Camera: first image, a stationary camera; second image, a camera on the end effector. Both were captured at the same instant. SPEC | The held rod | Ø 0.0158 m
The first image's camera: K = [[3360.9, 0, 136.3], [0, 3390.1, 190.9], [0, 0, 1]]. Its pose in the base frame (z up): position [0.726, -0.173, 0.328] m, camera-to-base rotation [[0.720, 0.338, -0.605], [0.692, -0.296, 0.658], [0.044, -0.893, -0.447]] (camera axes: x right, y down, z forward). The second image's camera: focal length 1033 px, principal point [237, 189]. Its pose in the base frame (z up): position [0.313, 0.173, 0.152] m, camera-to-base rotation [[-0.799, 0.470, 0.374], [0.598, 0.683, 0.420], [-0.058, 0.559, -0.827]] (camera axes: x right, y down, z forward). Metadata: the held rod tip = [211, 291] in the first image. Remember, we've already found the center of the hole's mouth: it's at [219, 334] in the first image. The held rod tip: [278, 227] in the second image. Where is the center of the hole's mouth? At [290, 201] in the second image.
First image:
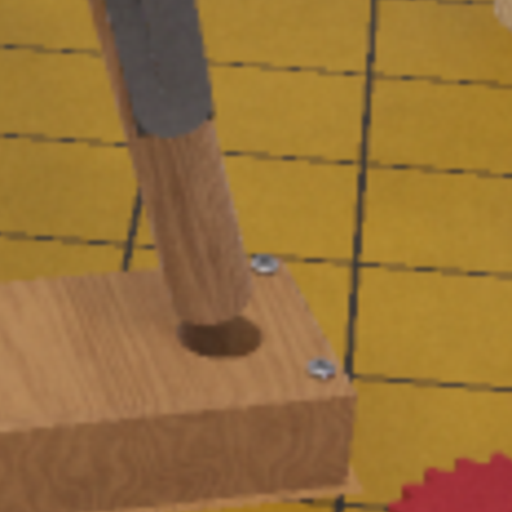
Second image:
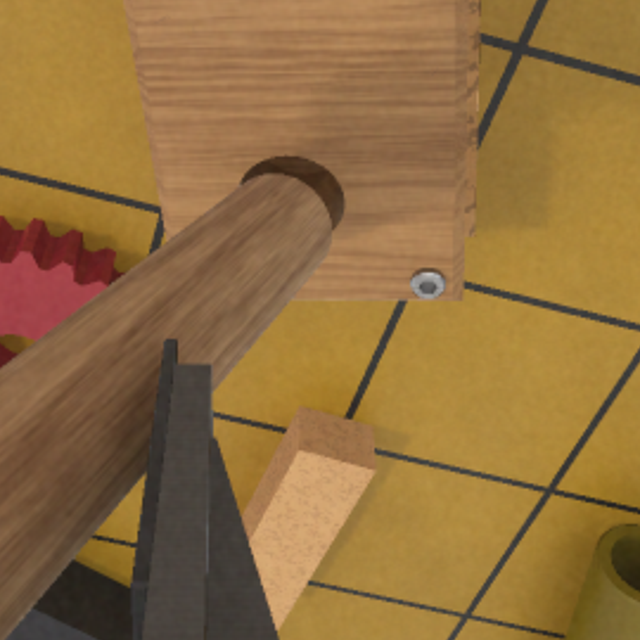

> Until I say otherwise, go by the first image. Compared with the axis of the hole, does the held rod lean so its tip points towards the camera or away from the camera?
away
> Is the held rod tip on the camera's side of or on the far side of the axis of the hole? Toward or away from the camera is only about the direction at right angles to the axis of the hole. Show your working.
The first image: tip at [211, 291], hole at [219, 334]
The second image: tip at [278, 227], hole at [290, 201]
Let g be the gap along the axis, d the offset away from the first image's camera, and s the offset to the right in the first image
s ≈ -2.2 mm
In the first image it looks 7.7 mm out along the axis: 0.83 g + 0.55 d = 7.7
In the second image it looks -1.1 mm across the axis (right is positive): 0.99 d - 0.12 s = -1.1
Solving: g = 10.2 mm, d = -1.4 mm
So: camera's side
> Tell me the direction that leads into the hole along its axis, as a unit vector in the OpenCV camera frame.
[-0.07, 0.85, 0.52]
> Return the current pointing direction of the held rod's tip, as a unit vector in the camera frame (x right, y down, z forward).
[0.18, 0.67, 0.72]
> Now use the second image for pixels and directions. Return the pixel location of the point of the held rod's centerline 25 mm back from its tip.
[211, 291]
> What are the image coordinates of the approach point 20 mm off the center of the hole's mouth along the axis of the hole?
[275, 286]
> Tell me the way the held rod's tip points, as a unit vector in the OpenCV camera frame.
[0.35, -0.27, 0.90]
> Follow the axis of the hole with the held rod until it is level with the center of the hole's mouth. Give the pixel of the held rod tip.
[285, 187]
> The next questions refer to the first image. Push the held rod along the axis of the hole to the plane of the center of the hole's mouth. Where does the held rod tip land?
[206, 337]
